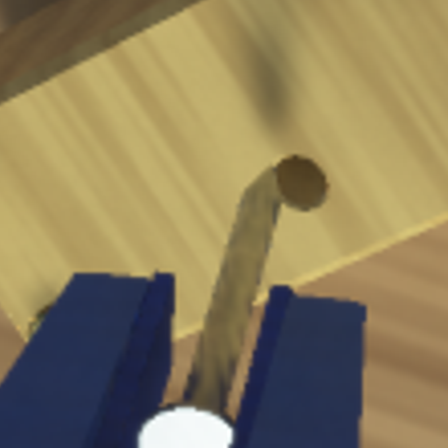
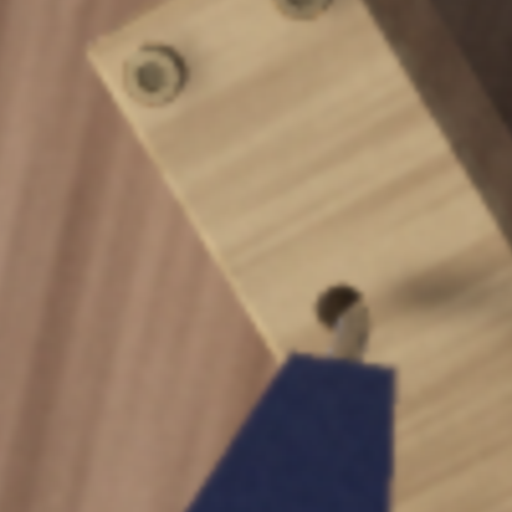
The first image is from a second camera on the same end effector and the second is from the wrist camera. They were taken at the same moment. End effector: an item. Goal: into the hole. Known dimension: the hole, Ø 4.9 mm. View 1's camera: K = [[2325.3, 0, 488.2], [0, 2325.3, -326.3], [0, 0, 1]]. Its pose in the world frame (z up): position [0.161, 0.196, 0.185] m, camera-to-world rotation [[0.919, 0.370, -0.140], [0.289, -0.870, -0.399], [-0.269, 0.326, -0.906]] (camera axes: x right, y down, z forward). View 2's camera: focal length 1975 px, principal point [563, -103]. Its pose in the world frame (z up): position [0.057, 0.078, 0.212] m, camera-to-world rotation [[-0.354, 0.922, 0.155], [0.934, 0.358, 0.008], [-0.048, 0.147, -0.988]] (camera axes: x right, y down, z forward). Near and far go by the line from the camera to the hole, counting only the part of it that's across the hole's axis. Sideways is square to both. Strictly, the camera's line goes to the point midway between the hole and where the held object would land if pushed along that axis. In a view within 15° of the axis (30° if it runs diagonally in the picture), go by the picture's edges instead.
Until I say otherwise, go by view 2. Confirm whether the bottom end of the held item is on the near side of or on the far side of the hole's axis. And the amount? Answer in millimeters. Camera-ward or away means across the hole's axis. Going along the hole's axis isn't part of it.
Near side, 2 mm
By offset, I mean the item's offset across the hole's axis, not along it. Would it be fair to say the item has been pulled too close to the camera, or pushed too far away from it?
pulled
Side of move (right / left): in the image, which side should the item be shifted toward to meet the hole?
Left
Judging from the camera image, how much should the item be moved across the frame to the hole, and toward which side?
1 mm toward the left
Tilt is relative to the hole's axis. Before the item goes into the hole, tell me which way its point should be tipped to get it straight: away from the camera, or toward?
Away
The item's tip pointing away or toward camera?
toward
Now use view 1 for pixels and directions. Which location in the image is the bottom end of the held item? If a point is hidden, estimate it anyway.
[271, 167]
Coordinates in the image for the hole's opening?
[298, 182]
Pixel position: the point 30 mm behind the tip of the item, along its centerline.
[207, 391]
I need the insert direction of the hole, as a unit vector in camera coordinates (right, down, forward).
[0.27, -0.33, 0.91]
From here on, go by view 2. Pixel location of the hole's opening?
[342, 309]
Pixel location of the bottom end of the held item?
[362, 299]
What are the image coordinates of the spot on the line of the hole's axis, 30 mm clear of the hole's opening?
[286, 433]
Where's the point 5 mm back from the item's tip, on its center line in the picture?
[354, 326]
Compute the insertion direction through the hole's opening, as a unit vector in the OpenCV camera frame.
[0.05, -0.15, 0.99]
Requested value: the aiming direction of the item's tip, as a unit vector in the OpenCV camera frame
[0.07, -0.35, 0.94]
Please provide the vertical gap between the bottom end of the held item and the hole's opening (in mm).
2 mm
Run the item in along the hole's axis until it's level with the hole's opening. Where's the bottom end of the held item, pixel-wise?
[364, 293]
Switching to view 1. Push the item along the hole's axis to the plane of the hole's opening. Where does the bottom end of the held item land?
[277, 157]
